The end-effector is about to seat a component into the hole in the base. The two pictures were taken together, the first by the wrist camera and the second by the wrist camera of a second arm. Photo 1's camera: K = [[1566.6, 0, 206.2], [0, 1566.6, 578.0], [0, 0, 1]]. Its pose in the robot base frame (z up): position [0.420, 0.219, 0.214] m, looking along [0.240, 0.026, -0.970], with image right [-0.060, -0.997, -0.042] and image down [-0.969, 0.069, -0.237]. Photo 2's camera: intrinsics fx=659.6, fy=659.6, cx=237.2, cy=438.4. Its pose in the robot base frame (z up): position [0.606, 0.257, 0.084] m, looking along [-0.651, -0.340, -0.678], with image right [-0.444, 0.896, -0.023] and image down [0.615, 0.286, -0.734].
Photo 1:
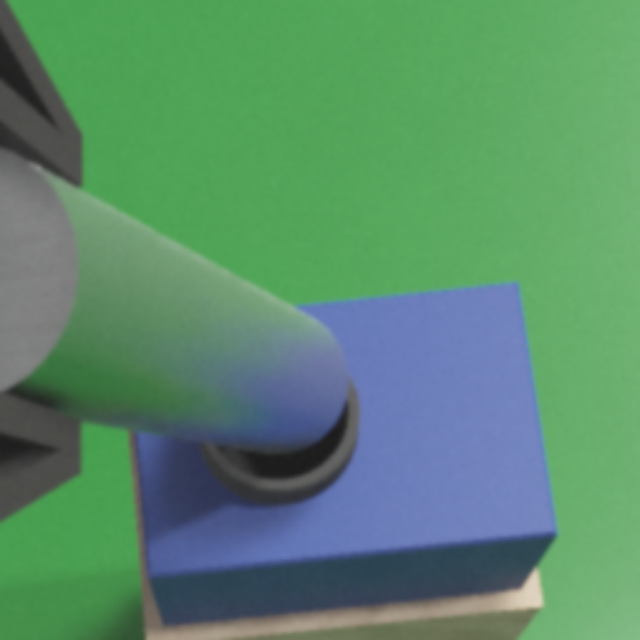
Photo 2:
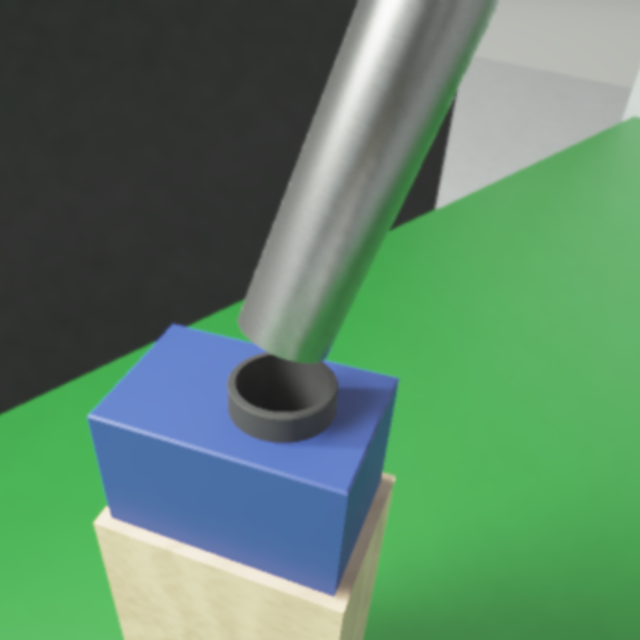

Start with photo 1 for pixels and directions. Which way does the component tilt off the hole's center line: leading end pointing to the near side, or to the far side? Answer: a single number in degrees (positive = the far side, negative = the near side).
16
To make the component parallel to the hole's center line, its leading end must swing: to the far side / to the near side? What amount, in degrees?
near side, 16°
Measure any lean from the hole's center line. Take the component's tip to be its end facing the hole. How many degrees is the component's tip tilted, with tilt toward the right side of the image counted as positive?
14°
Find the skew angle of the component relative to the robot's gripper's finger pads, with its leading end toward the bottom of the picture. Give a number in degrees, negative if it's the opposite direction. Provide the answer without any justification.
-3
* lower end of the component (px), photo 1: (277, 381)
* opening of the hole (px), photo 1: (277, 412)
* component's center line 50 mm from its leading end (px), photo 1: (165, 343)
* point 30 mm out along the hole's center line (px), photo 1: (278, 333)
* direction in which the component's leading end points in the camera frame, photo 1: [0.29, -0.04, 0.96]
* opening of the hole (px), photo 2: (282, 381)
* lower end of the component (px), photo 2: (283, 335)
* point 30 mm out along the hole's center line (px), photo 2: (286, 256)
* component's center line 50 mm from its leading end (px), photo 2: (394, 78)
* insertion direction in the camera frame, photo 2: [0.02, 0.73, 0.68]
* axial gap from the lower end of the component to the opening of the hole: 12.2 mm
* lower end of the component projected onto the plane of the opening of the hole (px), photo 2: (282, 382)
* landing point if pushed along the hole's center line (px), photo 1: (277, 411)
